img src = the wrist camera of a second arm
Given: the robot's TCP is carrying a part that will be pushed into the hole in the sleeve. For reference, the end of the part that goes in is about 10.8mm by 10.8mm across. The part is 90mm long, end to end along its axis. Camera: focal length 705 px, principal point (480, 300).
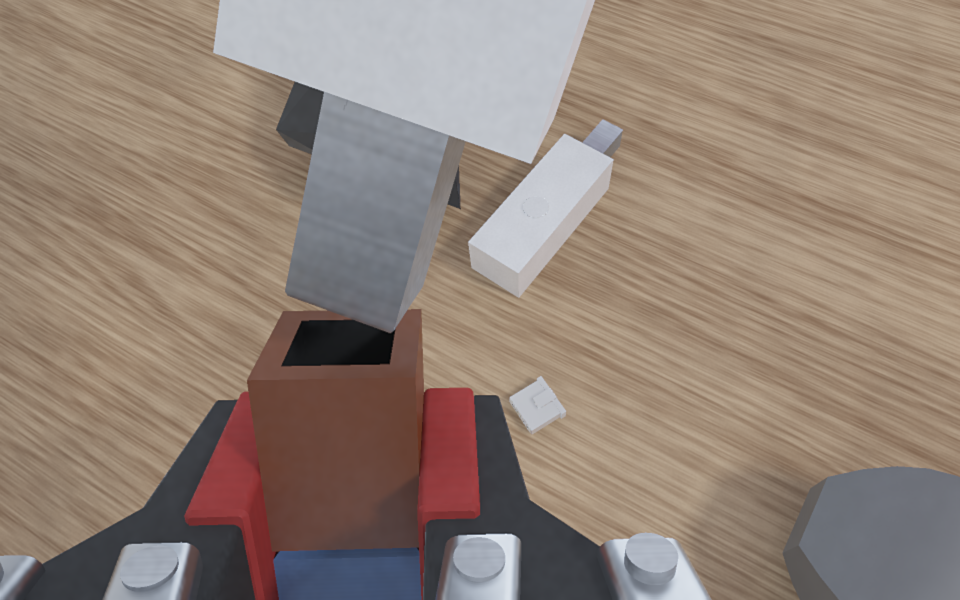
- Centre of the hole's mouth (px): (343, 341)
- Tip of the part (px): (357, 293)
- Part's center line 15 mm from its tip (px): (392, 150)
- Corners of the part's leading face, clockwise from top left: (287, 295), (328, 258), (418, 291), (390, 333)
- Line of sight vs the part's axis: 62°
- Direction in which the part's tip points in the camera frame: [-0.29, 0.86, 0.43]
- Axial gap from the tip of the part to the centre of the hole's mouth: 7 mm
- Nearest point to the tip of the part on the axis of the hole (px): (337, 278)
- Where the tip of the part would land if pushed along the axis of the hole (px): (361, 358)
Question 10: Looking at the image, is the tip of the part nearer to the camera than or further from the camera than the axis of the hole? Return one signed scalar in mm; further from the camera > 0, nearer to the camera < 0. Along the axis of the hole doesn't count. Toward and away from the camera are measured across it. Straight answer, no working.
-4
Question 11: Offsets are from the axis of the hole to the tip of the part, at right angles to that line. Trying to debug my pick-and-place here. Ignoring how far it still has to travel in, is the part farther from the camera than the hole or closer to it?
Closer
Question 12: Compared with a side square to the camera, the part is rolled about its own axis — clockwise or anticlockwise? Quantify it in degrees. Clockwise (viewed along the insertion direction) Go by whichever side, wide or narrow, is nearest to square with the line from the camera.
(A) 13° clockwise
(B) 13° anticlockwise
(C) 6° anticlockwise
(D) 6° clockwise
A
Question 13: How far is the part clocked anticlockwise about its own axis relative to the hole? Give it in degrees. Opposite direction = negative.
-12
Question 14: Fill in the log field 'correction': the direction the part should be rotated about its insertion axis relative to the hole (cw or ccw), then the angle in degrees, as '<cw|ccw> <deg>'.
ccw 12
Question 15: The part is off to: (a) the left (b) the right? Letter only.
b
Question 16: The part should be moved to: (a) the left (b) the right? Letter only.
a
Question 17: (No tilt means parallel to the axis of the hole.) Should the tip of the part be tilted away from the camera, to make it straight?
No
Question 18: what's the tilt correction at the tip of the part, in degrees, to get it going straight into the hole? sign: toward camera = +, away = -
+7°
